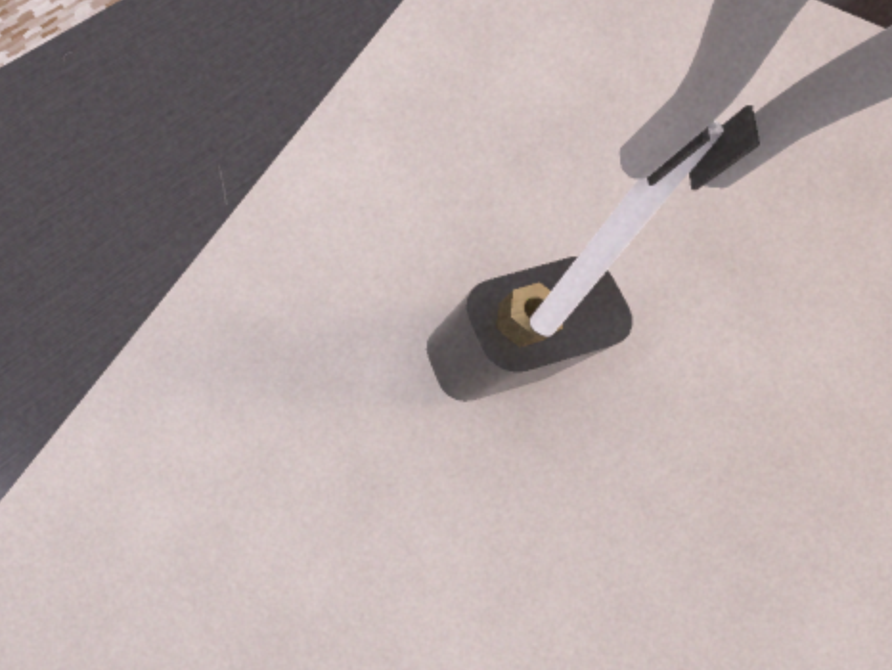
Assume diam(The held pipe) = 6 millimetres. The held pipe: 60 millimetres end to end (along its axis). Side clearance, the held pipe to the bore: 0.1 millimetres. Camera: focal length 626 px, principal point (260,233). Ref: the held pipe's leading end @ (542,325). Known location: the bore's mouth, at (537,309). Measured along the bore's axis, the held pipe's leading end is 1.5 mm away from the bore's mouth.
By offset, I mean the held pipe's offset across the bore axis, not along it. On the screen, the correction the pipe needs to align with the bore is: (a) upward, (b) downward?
(a) upward
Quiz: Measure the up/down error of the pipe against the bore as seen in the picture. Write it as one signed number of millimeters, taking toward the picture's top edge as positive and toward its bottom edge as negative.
-4.5 mm
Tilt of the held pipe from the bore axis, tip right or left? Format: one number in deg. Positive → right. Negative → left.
-9
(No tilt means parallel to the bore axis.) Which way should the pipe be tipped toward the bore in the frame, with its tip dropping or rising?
rising
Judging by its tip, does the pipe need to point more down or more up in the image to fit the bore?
up
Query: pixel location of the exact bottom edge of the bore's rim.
(539,321)
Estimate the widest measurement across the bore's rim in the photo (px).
27
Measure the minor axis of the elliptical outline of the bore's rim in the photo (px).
23
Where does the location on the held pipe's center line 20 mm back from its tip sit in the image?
(585,271)
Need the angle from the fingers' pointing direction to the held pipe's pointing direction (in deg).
23
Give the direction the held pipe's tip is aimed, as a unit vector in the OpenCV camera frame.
[-0.15, 0.68, 0.72]
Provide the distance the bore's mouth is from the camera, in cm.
16.8 cm
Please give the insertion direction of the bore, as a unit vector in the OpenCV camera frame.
[0.01, 0.41, 0.91]
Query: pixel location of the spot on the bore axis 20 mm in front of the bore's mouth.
(574,281)
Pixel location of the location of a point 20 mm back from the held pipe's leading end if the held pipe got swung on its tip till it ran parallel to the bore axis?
(580,299)
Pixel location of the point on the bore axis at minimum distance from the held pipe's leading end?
(539,307)
